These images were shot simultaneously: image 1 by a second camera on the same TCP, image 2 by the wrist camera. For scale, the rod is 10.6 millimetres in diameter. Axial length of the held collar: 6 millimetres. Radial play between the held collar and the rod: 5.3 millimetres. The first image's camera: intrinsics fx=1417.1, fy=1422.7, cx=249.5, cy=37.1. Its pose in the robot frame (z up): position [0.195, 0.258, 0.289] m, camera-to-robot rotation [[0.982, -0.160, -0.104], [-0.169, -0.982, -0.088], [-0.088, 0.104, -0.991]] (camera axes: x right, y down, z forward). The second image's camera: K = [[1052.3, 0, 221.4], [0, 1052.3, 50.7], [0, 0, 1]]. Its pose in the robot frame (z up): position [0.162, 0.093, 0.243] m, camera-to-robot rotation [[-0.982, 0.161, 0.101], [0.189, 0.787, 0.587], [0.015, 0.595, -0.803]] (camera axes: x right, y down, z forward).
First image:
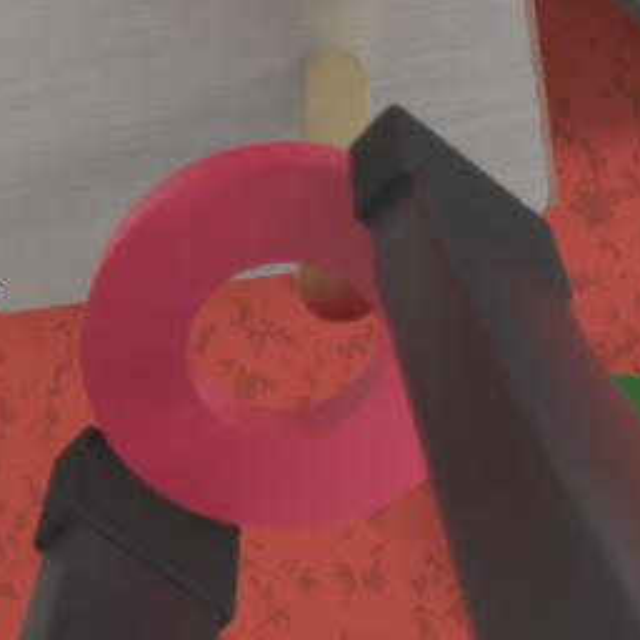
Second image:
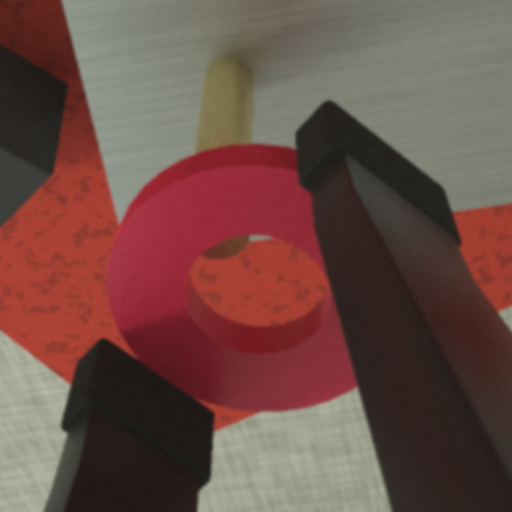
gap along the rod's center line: 9.9 mm
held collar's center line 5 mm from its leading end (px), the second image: (257, 290)

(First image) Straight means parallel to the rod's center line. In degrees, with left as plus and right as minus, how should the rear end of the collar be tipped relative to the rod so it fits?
+3.2°

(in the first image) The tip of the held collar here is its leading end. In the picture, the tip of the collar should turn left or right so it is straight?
right

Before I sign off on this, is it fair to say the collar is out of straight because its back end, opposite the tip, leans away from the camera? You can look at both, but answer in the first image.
No

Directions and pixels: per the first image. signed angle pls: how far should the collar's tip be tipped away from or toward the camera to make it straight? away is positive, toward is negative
-3.7°
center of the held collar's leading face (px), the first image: (283, 324)
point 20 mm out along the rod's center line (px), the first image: (345, 384)

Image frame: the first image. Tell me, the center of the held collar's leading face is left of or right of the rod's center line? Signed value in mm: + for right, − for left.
-6.6

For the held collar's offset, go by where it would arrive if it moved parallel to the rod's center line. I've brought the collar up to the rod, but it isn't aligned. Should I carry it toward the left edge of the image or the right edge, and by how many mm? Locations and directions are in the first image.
The right edge, 6.6 mm
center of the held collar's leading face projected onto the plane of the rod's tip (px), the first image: (285, 278)
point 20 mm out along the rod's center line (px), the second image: (211, 305)
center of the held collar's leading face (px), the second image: (259, 269)
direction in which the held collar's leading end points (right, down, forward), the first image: [-0.01, -0.30, 0.95]
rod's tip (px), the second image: (217, 231)
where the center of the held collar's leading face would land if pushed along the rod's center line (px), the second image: (259, 235)
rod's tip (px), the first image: (341, 284)
